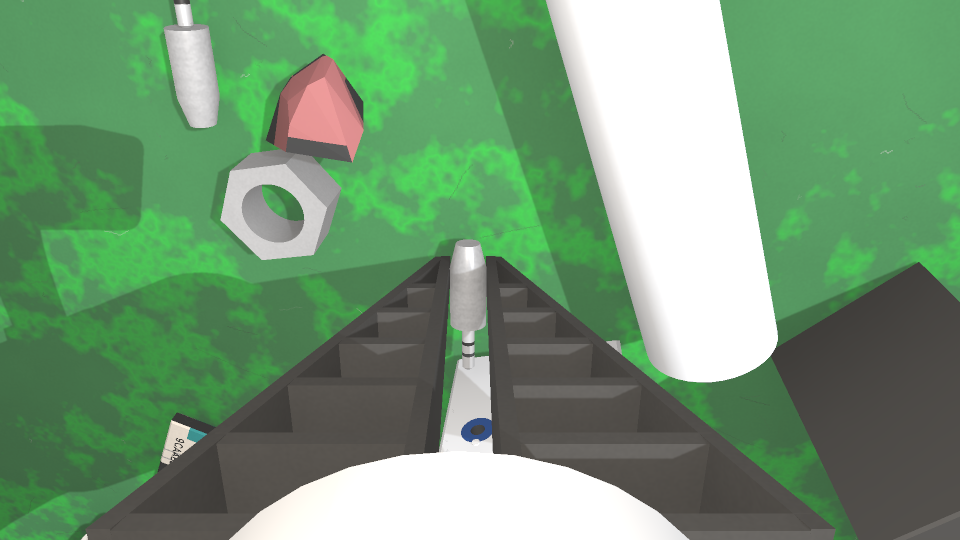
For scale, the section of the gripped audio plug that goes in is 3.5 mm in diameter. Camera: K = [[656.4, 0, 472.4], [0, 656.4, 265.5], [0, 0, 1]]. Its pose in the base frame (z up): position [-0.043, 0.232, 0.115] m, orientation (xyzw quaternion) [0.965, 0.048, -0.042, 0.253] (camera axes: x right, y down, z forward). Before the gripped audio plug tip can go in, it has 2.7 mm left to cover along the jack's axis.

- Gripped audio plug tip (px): [468, 367]
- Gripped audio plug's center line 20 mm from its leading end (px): [468, 303]
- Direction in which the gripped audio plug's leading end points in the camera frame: [0.00, 0.94, 0.35]
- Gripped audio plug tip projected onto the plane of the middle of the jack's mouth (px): [470, 374]
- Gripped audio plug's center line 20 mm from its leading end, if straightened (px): [451, 309]
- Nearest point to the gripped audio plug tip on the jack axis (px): [475, 422]
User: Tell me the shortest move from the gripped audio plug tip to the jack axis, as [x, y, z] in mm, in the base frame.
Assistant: [4.4, 1.3, 23.5]
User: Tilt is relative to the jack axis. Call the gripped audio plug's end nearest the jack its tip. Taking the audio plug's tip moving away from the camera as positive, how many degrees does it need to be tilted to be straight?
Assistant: 5°
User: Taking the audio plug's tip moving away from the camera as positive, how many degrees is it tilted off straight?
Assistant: -5°
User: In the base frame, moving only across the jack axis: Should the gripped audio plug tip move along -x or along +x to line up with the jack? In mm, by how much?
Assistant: 4 mm +x
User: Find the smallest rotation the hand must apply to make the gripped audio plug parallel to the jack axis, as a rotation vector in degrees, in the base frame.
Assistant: [8, 2, 12]
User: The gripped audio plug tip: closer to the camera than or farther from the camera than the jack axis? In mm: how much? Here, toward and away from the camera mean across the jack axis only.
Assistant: 24 mm farther
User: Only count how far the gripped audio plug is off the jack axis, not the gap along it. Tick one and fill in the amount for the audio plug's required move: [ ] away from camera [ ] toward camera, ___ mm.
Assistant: Toward camera, 24 mm
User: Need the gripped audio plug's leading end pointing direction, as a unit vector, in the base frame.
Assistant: [0.09, -0.99, 0.15]
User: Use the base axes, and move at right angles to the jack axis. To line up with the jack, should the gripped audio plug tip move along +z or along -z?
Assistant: +z
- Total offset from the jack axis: 24 mm
